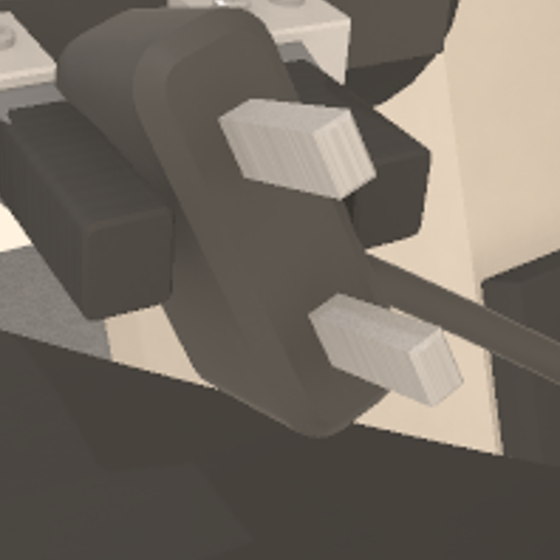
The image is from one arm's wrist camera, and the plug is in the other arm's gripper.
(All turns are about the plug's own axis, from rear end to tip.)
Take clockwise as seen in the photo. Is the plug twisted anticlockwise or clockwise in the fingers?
anticlockwise
